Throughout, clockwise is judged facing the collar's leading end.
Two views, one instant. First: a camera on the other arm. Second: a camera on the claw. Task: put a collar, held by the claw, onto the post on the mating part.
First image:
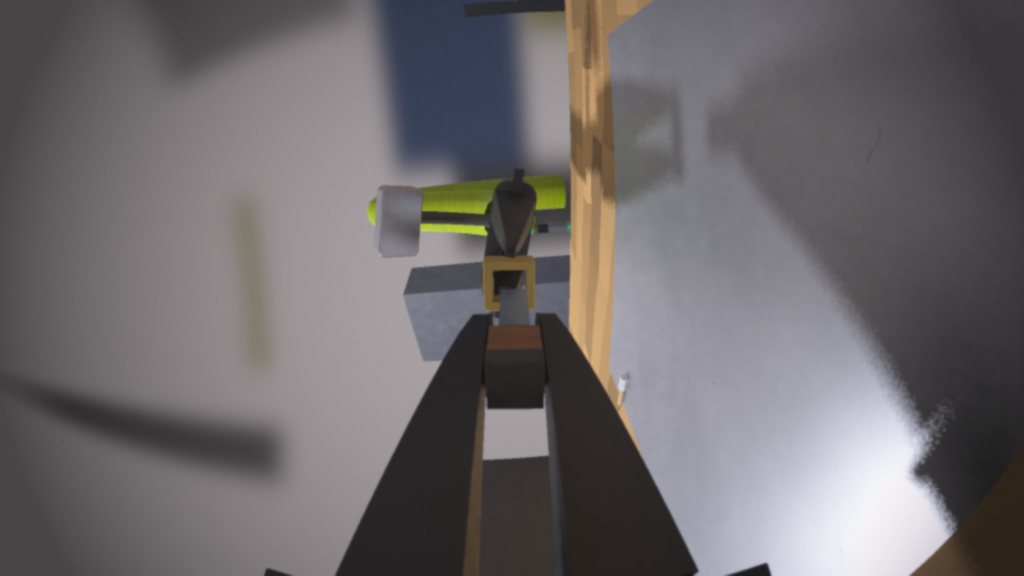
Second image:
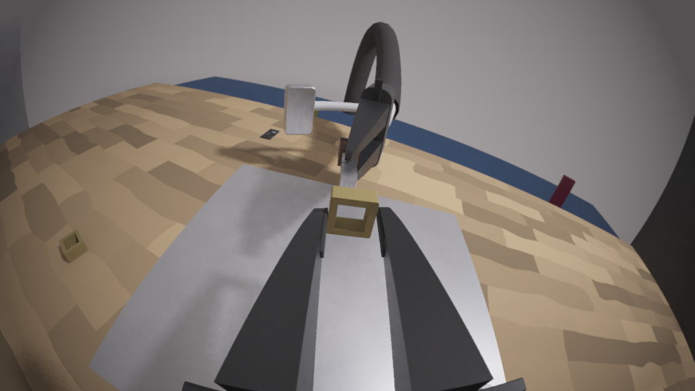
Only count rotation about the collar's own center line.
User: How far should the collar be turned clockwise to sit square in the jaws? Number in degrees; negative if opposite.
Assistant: +10
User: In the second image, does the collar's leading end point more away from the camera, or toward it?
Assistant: Away
